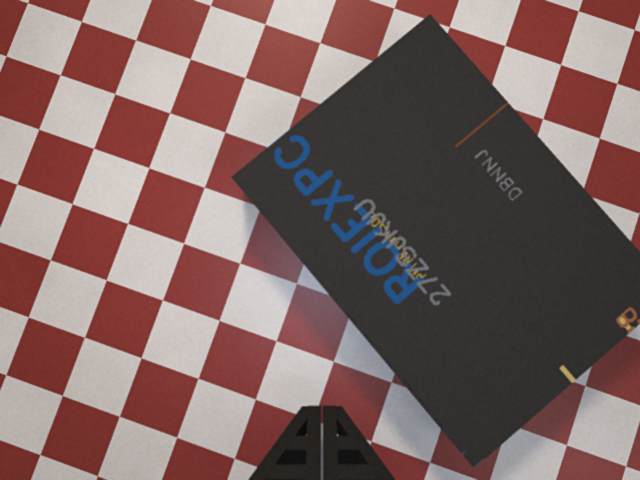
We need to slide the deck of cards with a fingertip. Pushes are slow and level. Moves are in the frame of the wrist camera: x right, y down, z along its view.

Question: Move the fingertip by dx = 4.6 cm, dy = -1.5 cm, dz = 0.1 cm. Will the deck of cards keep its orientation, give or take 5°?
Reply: No

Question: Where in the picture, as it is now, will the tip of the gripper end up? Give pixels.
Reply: (500, 354)

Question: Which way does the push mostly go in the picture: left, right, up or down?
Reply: right

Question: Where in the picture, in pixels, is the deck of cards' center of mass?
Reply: (442, 237)

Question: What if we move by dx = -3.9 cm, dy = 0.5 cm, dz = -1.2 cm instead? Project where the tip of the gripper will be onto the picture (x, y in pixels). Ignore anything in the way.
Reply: (154, 452)

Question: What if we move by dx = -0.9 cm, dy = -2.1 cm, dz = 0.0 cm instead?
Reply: (285, 329)

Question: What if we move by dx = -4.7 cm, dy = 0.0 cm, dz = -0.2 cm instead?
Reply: (136, 414)

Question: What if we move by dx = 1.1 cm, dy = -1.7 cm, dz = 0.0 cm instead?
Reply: (365, 345)
